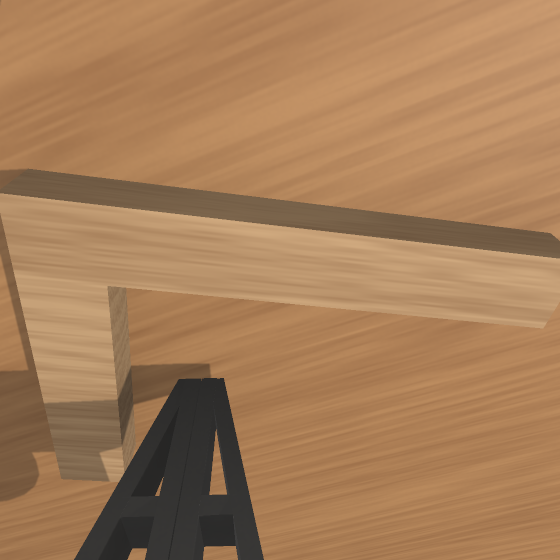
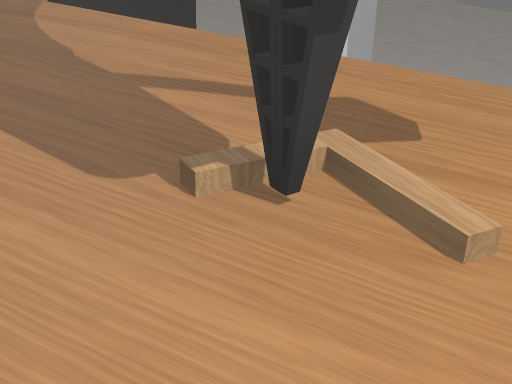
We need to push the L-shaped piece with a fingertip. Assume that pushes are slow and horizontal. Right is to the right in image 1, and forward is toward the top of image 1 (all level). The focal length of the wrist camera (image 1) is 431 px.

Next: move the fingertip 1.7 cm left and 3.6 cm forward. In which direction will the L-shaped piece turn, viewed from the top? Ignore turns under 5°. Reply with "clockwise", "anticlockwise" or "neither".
clockwise

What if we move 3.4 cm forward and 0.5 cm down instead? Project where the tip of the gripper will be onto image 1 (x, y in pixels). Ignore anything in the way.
(187, 241)
